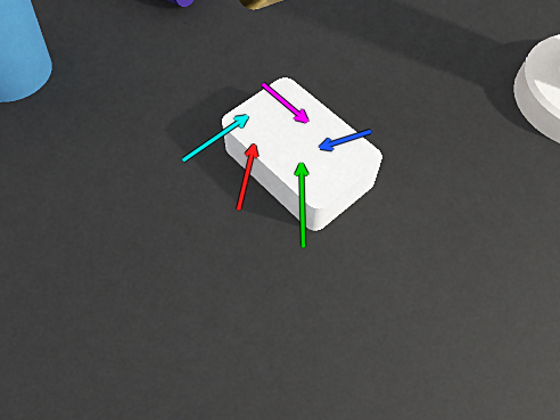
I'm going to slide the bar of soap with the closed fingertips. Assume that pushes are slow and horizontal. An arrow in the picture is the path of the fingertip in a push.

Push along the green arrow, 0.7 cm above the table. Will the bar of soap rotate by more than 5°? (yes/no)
yes
